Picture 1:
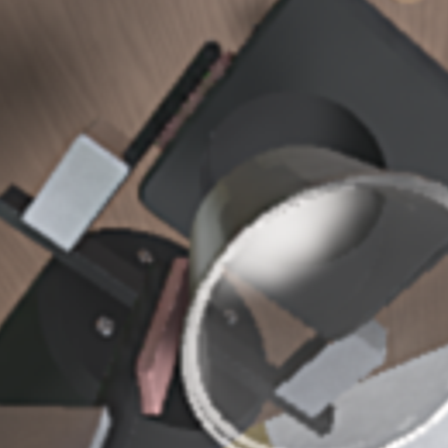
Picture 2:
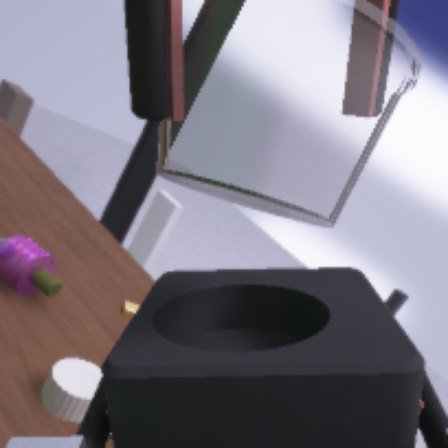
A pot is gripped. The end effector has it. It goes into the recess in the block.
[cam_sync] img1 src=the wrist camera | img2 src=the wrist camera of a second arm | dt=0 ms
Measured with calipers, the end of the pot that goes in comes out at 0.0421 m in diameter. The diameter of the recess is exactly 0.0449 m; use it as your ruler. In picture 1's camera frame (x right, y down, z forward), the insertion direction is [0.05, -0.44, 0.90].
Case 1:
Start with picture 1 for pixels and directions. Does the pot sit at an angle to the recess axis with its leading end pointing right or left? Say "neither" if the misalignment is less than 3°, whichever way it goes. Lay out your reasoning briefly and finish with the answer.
Leading end at (290, 243)
30 mm back along its center line: (343, 319)
If it were straight, that would be at (278, 320)
The difference has a component of 64.2 px right
At about 5.85 px/mm, that's 64.2 / 5.85 = 11.0 mm
Its tail end leans asin(11.0 / 30) = 22° that way, so its leading end points left
Answer: Left

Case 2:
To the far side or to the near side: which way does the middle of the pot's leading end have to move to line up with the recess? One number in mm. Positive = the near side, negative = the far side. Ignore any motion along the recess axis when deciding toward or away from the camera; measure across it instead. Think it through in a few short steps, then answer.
Picture 1: leading end at (290, 243), recess at (293, 184)
Picture 2: leading end at (246, 202), recess at (241, 312)
Let g be the gap along the axis, d the offset away from picture 1's camera, and s the offset to the right in picture 1
s ≈ 1.5 mm
In picture 1 it looks 12.0 mm out along the axis: 0.37 g + 0.93 d - 0.01 s = 12.0
In picture 2 it looks 25.4 mm out along the axis: 0.93 g - 0.33 d + 0.17 s = 25.4
Solving: g = 27.7 mm, d = 1.9 mm
Answer: 1.9

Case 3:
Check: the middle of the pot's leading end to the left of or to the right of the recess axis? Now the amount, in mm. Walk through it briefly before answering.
Leading end at (290, 243), recess at (293, 184)
Gap along the axis ≈ 27.7 mm
Pushed straight in, it lands at (298, 192)
Its miss has a component of 6.2 px right
Scale that way ≈ 4.19 px/mm
Offset = 6.2 / 4.19 = 1.5 mm
Answer: Right, 1.5 mm

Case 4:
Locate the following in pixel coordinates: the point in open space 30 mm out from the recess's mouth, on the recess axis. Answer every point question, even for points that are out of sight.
(283, 239)

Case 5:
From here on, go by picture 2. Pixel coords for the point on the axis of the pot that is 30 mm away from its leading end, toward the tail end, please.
(284, 68)

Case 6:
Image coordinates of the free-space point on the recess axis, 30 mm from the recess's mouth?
(237, 191)

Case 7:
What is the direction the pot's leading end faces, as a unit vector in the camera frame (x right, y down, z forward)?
[-0.28, 0.95, 0.15]

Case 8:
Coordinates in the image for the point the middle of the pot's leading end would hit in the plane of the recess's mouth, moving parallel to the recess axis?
(250, 313)

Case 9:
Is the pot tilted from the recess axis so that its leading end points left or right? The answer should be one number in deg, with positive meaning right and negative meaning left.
-18

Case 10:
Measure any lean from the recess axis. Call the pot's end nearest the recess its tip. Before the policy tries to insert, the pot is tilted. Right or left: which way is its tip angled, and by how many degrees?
Left, 18 degrees
